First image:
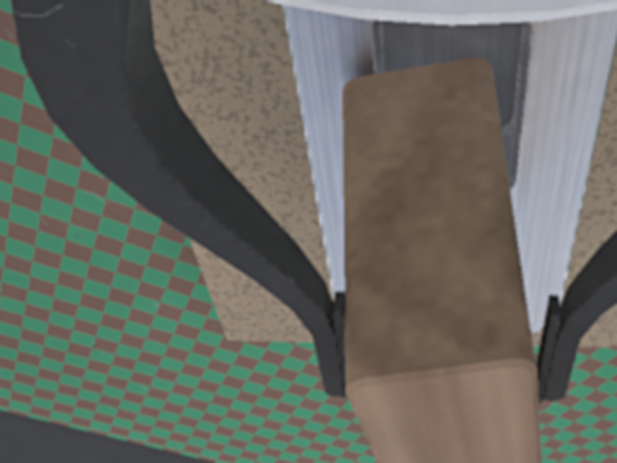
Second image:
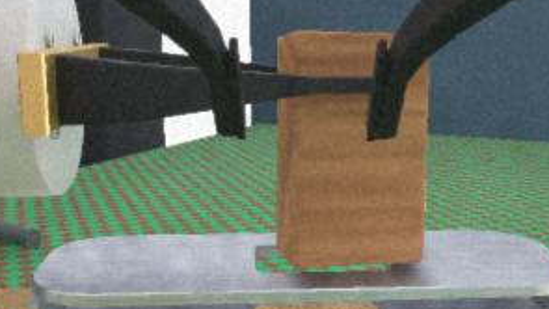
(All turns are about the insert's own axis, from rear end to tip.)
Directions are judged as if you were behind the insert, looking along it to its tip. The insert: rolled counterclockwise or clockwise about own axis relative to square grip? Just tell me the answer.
counterclockwise
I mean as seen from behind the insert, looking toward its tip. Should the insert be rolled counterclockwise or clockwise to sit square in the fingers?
clockwise
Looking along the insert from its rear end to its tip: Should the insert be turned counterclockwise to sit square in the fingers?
no
